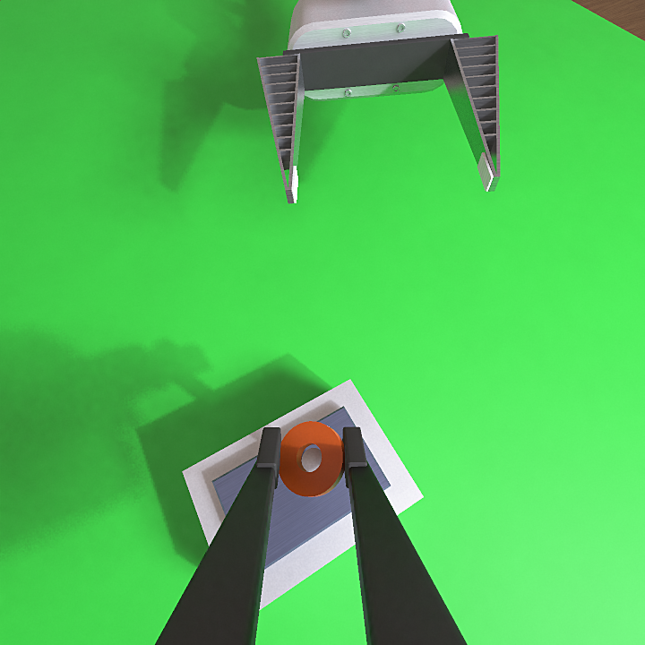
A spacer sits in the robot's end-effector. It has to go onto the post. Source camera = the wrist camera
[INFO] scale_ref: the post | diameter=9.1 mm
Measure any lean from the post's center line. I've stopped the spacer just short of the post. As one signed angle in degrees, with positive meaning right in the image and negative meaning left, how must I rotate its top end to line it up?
22°

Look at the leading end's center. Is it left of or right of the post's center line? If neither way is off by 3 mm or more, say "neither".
neither
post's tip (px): [313, 460]
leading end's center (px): [313, 458]
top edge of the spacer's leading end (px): [313, 423]
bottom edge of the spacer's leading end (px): [313, 496]
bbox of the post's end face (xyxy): [301, 447, 325, 473]
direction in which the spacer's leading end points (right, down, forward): [0.34, 0.42, 0.84]
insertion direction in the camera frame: [-0.03, 0.46, 0.89]
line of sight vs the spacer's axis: 22°

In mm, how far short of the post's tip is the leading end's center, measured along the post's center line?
Unclear from nearly end-on: roughly 0 to 8 mm. A look from the side would settle it.
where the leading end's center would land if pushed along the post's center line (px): [313, 459]
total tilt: 22°
